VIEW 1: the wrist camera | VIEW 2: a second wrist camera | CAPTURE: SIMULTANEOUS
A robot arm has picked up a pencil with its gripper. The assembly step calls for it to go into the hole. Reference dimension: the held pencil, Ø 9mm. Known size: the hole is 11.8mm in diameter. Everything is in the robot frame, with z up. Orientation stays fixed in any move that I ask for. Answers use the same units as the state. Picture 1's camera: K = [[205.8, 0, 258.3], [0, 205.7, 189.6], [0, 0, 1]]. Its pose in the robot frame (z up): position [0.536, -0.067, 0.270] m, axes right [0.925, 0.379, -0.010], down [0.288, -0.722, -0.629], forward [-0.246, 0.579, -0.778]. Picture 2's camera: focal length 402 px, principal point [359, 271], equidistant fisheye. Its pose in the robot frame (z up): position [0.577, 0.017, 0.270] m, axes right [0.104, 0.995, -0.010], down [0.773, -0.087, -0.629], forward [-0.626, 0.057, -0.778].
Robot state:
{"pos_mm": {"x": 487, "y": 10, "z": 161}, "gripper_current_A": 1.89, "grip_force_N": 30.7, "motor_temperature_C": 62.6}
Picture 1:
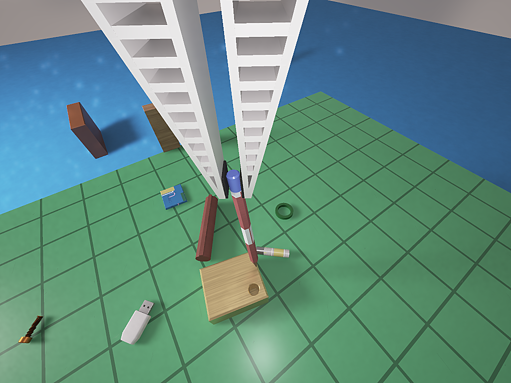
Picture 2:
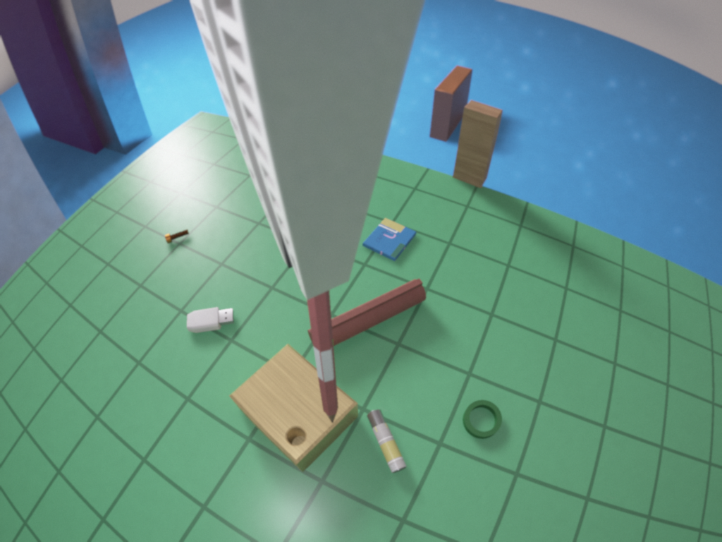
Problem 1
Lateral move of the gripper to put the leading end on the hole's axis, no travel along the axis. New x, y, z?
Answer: {"x": 494, "y": -13, "z": 161}
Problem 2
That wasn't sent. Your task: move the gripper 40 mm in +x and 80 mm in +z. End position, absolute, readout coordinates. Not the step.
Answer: {"x": 527, "y": 10, "z": 241}
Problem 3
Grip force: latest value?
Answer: 30.7 N
